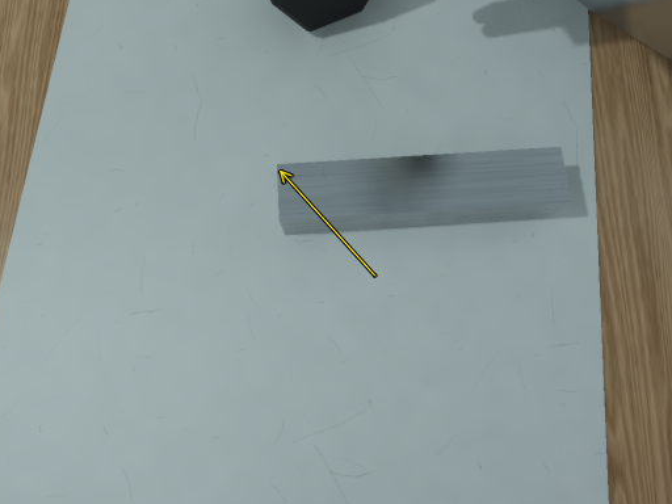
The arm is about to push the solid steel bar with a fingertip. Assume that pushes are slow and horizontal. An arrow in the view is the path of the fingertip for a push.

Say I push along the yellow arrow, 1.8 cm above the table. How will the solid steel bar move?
It slides, and turns clockwise by about 20° (seen from above).
